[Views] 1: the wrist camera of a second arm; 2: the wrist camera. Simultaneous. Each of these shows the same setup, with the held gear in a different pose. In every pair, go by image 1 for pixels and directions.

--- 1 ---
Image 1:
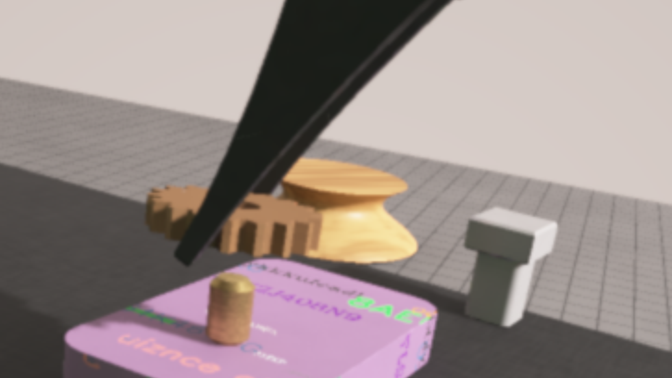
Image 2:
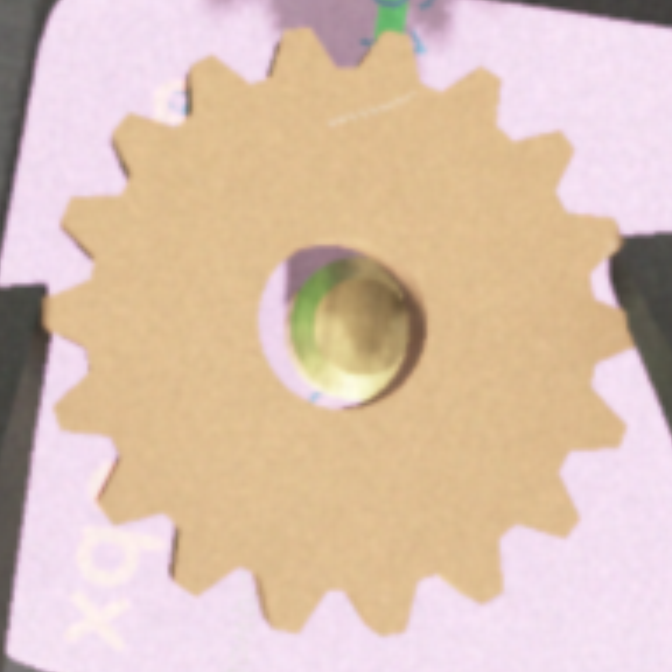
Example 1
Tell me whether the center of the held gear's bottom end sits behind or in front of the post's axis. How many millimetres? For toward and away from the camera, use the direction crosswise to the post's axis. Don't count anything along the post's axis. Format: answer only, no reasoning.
4 mm in front

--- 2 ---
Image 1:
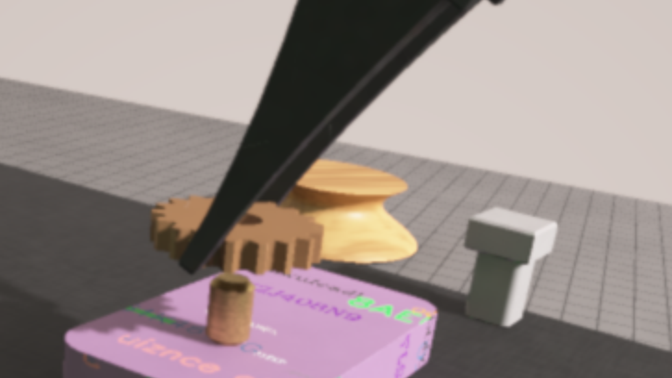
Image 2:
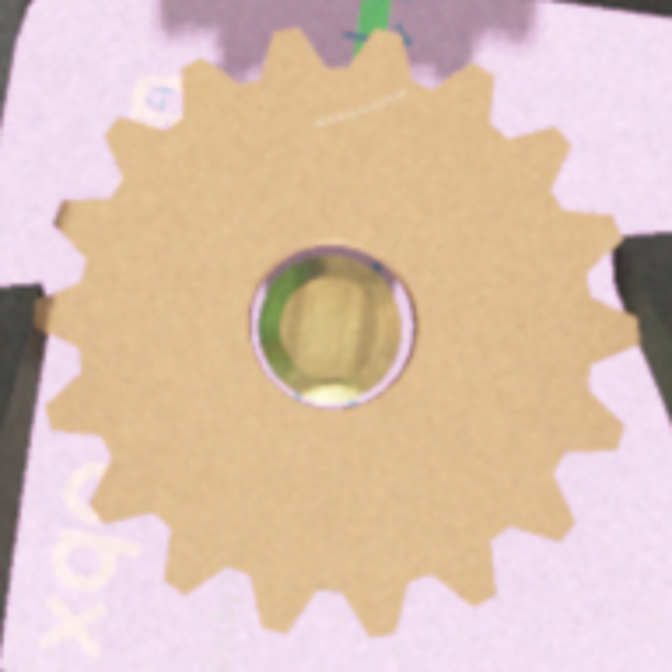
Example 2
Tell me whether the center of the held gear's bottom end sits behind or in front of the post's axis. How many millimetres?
0 mm

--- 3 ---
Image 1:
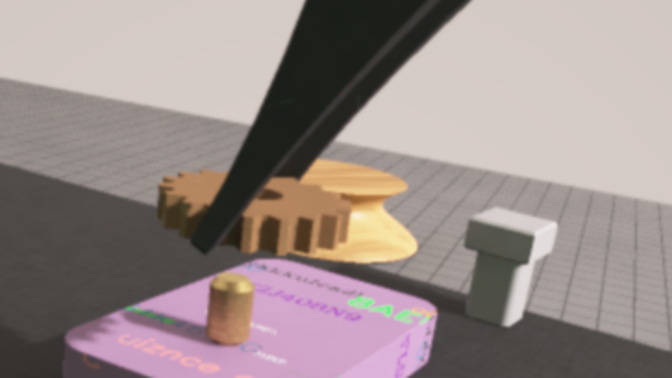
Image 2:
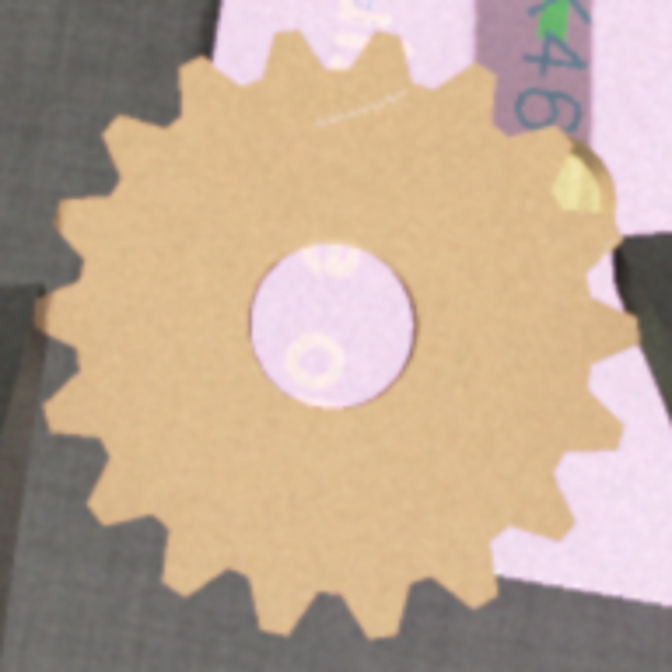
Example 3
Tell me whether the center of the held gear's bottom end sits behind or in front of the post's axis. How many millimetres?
24 mm in front

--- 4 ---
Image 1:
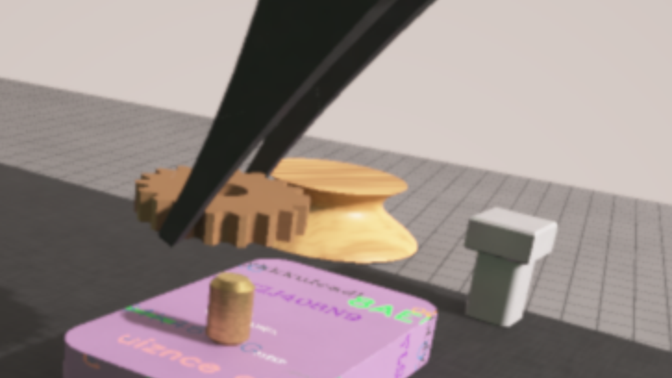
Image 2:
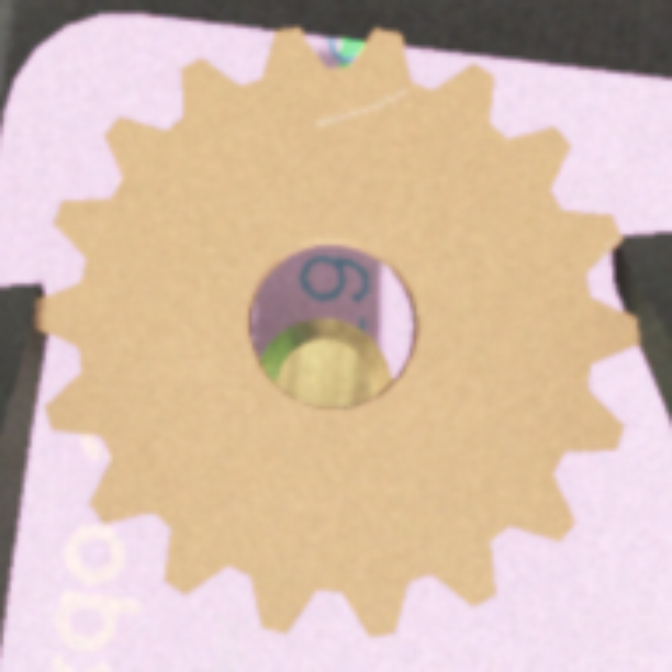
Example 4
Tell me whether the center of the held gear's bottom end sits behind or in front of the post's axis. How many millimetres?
2 mm behind
